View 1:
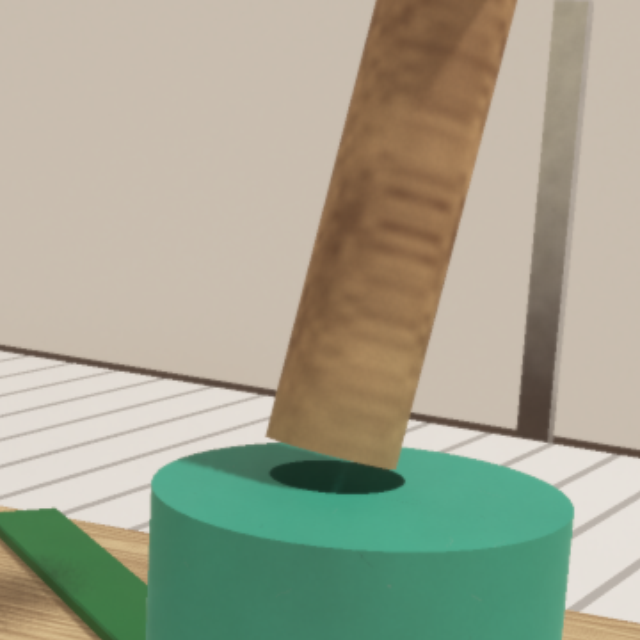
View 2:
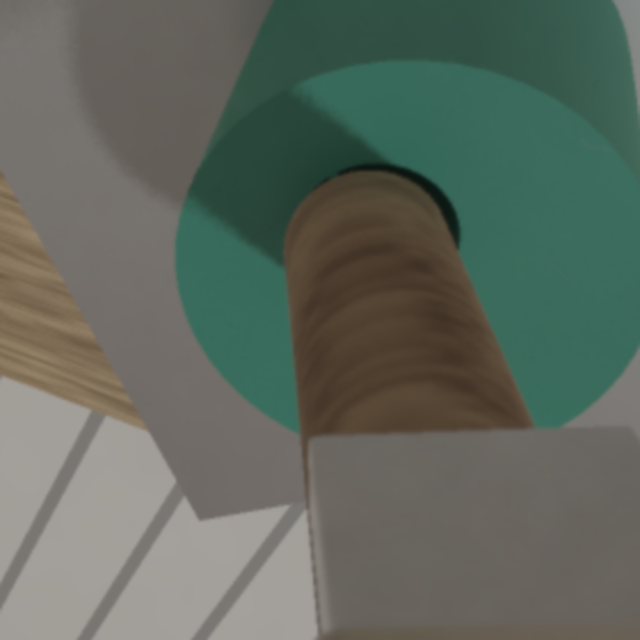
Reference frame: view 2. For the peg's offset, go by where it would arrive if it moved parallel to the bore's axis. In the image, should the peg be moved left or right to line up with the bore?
Right
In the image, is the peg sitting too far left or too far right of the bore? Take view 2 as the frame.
Left
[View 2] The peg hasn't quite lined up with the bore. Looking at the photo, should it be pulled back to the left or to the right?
It should be pulled back to the right.
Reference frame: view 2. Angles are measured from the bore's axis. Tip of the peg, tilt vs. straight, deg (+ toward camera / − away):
-12°
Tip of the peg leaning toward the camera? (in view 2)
No
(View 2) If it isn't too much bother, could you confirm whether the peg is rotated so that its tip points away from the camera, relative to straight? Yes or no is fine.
Yes
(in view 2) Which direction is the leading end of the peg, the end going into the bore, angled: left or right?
left
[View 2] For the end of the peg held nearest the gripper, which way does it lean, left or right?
right
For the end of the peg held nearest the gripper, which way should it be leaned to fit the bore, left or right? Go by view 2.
left
